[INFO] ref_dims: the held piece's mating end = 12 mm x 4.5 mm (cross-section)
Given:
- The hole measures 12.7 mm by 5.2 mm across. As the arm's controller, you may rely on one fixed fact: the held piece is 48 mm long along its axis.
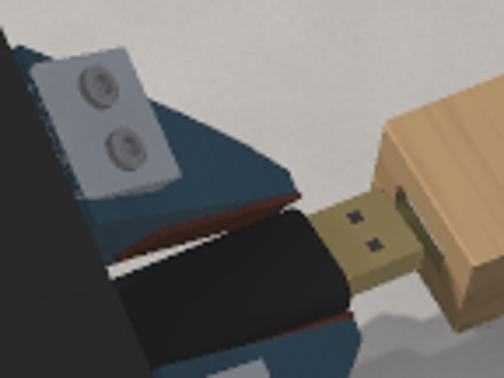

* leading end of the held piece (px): [401, 226]
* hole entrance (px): [419, 229]
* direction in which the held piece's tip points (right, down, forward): [0.91, -0.38, 0.19]
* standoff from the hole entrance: 3 mm
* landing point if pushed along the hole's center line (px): [418, 220]
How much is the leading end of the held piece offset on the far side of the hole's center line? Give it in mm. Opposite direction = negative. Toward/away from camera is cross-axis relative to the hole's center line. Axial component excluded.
-1
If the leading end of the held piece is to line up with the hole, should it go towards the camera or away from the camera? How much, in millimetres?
away, 1 mm
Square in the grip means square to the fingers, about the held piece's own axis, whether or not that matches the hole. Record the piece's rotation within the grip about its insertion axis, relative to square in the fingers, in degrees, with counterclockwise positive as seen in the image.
+28°
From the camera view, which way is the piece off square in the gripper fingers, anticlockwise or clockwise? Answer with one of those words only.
anticlockwise
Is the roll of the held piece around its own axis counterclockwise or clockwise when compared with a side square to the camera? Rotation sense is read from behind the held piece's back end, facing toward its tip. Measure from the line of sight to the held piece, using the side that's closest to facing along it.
counterclockwise
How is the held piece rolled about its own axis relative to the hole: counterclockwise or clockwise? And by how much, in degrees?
counterclockwise, 7 degrees
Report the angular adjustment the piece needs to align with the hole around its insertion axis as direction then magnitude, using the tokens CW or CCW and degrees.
CW 7
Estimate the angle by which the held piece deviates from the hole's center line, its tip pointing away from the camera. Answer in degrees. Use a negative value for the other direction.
0
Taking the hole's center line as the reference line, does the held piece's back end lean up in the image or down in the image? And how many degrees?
0 degrees
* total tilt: 0 degrees
